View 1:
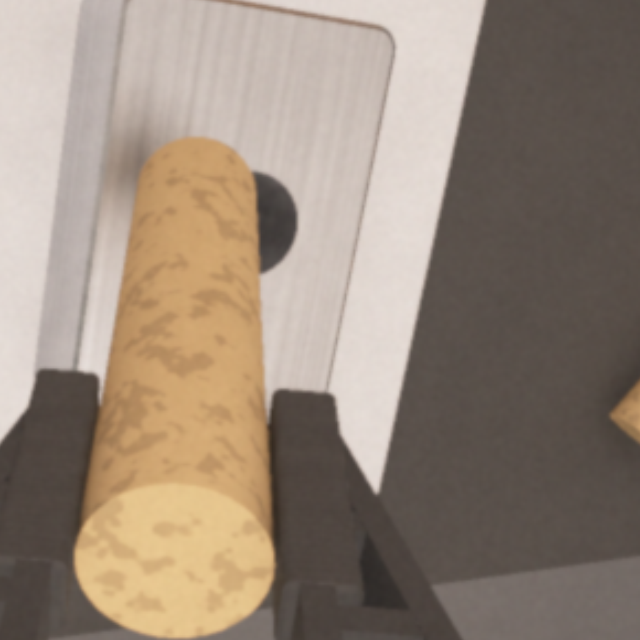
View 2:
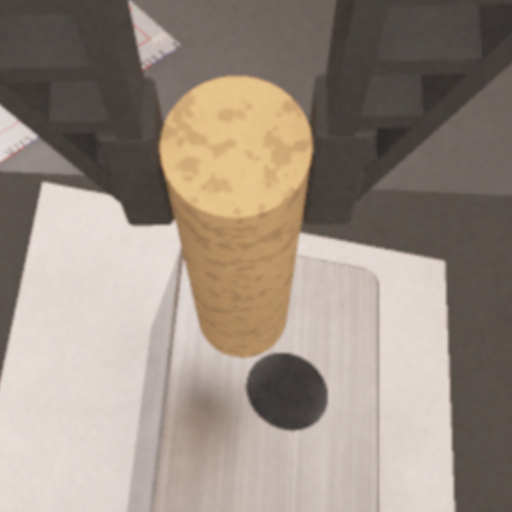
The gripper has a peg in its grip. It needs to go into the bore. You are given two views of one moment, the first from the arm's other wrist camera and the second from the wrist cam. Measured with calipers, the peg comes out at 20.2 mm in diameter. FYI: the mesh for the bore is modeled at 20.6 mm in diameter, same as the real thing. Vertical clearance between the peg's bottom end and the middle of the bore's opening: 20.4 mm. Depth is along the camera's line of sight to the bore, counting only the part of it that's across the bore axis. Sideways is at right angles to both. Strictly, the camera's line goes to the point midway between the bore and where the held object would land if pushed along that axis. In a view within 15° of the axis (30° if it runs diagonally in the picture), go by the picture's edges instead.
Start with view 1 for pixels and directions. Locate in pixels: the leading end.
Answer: x=196, y=193
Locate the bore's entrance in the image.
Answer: x=247, y=225
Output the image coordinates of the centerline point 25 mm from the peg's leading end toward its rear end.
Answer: x=192, y=257
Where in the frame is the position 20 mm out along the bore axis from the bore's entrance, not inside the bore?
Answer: x=280, y=244
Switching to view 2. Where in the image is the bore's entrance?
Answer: x=287, y=390
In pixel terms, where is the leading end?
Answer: x=242, y=313
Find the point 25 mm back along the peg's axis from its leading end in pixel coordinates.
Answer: x=241, y=285
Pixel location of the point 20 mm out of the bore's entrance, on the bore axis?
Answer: x=312, y=354
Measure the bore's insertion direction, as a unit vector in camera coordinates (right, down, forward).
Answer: [-0.20, 0.49, 0.85]
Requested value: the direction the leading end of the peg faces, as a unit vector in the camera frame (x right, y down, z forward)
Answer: [0.06, 0.26, 0.96]
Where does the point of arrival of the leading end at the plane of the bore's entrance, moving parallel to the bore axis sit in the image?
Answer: x=221, y=353
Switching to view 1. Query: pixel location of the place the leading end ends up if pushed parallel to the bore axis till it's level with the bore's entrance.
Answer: x=168, y=177
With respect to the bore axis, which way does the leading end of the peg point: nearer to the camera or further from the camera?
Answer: further
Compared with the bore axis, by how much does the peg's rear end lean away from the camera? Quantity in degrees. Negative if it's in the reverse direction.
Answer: -6
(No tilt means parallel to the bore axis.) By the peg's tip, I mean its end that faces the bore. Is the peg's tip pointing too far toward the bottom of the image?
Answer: No
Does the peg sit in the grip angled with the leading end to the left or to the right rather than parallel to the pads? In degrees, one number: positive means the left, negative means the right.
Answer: 0
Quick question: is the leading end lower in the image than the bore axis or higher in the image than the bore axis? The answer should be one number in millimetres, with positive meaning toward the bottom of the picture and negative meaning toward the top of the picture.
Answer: -0.3
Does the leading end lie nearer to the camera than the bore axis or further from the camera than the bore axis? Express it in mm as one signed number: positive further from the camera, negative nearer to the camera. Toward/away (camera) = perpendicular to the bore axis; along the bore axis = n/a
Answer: -18.1
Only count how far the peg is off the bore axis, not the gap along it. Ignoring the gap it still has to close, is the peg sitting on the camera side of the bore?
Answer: Yes
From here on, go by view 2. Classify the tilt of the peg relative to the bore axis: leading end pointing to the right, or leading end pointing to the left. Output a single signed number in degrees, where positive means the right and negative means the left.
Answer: 5
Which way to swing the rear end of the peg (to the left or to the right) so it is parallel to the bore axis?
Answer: right
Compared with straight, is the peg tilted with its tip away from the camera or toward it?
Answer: It's tilted with its tip away from the camera.
